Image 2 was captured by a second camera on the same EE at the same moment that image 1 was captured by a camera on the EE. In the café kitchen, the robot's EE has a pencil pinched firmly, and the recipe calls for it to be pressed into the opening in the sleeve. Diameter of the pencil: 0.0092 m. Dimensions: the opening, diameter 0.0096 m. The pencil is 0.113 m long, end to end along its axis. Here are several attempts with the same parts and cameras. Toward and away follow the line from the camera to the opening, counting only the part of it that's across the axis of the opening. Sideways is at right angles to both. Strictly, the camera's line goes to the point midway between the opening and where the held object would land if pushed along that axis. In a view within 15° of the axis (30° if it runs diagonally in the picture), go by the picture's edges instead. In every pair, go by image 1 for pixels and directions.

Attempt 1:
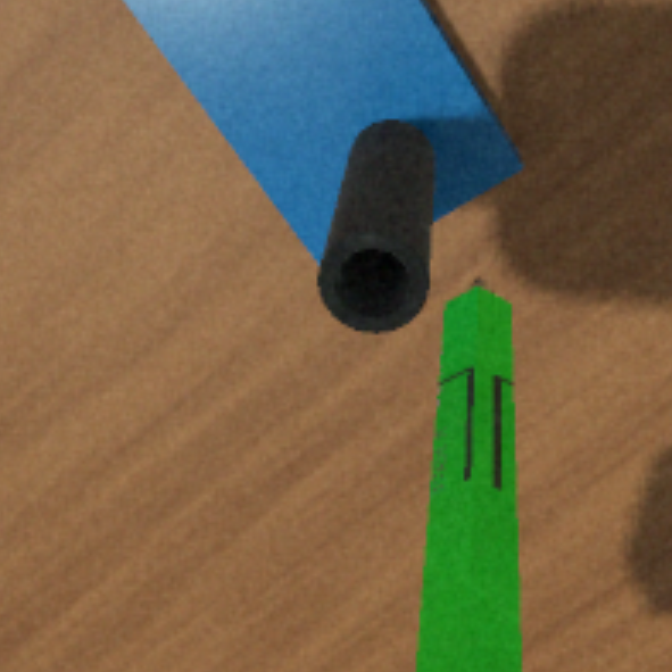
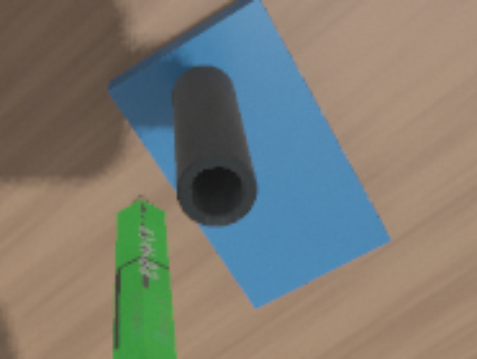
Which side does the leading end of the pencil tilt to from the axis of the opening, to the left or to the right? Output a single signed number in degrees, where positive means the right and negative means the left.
1.4
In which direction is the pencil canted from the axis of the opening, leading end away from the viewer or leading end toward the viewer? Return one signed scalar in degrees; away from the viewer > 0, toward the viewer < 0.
-1.6
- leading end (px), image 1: (479, 281)
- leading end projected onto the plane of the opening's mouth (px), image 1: (479, 279)
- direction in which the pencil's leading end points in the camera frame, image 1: [0.03, -0.52, 0.86]

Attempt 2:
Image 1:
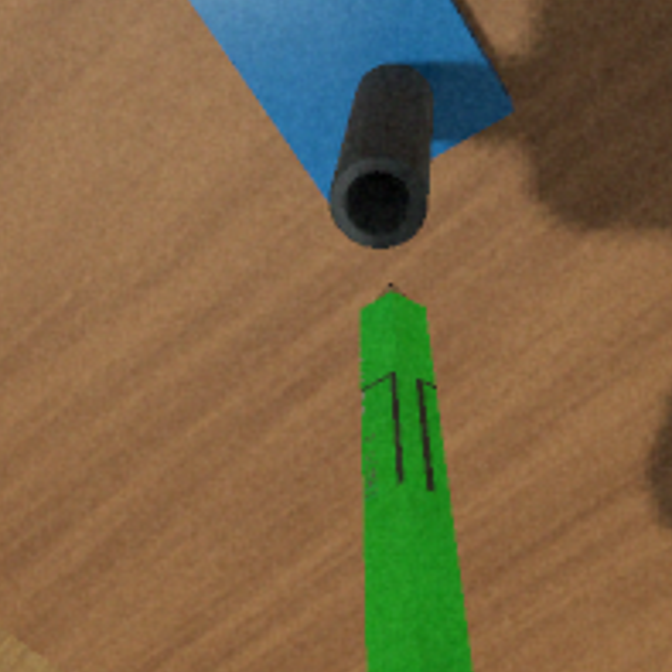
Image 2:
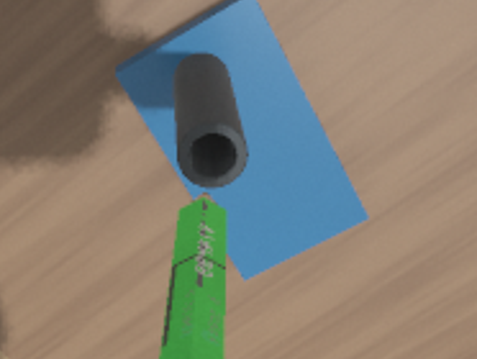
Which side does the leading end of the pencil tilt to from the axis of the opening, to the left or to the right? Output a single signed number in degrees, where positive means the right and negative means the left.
-4.6
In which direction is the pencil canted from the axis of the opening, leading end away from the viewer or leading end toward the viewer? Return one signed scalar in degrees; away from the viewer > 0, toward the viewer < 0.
0.8
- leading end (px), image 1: (390, 286)
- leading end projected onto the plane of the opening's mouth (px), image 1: (398, 218)
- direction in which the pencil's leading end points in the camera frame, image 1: [-0.08, -0.51, 0.86]

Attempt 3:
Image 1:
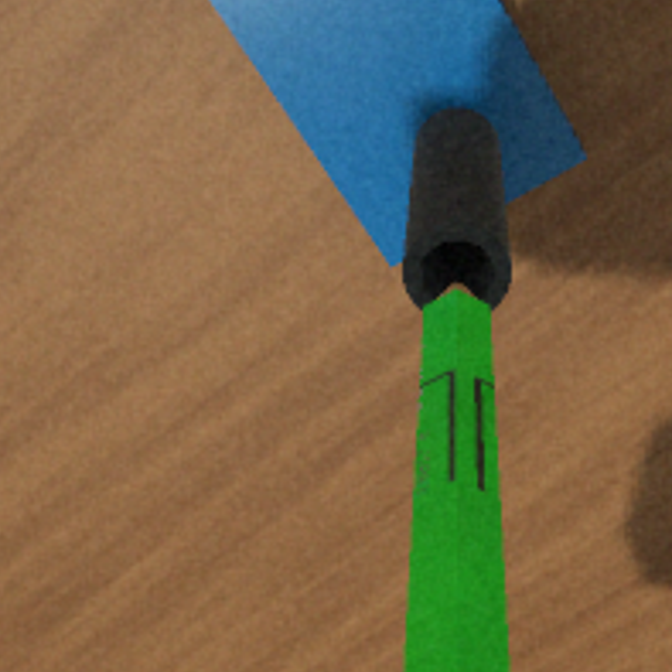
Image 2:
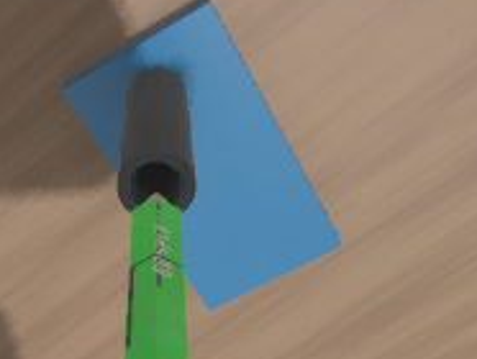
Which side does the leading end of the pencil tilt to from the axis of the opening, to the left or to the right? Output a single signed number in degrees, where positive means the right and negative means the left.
0.0
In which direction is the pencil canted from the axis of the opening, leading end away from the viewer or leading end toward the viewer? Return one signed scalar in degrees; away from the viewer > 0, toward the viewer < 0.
0.0
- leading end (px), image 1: (457, 284)
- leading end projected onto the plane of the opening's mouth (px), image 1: (457, 274)
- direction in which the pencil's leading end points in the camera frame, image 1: [0.00, -0.51, 0.86]

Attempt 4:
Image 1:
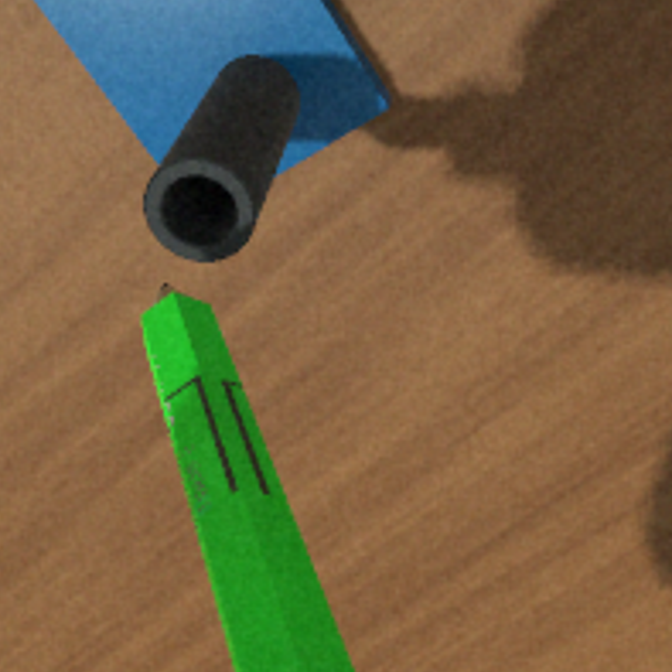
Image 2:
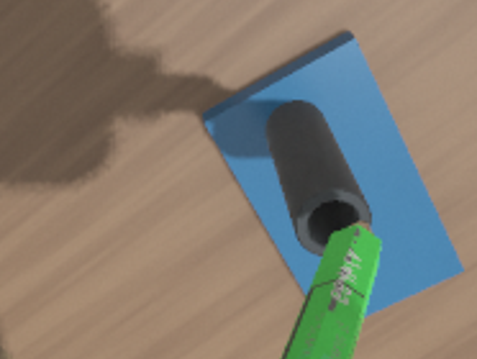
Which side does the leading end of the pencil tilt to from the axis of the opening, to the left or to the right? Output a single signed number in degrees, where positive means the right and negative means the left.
-17.8
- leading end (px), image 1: (165, 286)
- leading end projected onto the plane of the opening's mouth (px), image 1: (182, 252)
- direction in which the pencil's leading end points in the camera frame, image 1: [-0.34, -0.50, 0.79]
